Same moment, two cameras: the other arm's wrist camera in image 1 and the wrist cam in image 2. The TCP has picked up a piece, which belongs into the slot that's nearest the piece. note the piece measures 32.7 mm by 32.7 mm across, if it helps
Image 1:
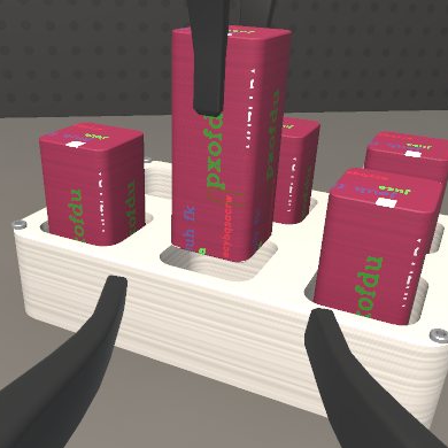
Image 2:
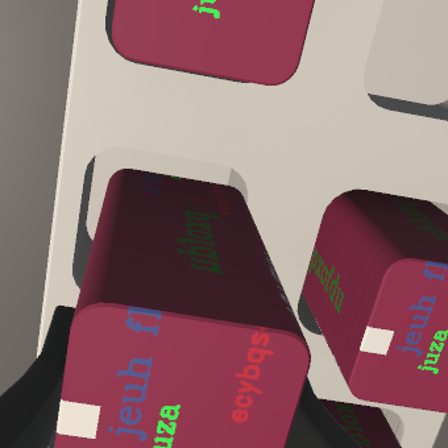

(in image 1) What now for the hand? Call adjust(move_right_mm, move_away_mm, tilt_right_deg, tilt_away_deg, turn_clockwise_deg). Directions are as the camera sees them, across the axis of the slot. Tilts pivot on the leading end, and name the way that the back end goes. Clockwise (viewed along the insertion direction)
adjust(-0.8, -2.2, 0, 0, 0)

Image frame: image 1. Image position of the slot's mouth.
(220, 251)

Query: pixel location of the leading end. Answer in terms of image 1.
(222, 239)

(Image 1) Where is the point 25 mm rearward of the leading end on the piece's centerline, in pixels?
(225, 179)

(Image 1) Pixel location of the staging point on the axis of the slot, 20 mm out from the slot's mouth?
(222, 205)

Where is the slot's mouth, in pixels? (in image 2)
(158, 235)

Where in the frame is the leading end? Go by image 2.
(167, 242)

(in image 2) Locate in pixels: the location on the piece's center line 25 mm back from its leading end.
(169, 281)

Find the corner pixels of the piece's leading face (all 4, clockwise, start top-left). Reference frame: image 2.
(112, 166), (246, 189), (218, 311), (93, 291)

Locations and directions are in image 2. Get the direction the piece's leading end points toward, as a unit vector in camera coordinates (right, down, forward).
[0.00, -0.41, 0.91]

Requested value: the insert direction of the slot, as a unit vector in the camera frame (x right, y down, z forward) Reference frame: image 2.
[0.00, -0.41, 0.91]

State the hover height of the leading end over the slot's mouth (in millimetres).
4.6 mm

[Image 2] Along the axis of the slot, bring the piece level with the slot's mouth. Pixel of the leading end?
(167, 236)

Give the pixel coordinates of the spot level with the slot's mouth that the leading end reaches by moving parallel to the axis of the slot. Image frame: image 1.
(222, 249)
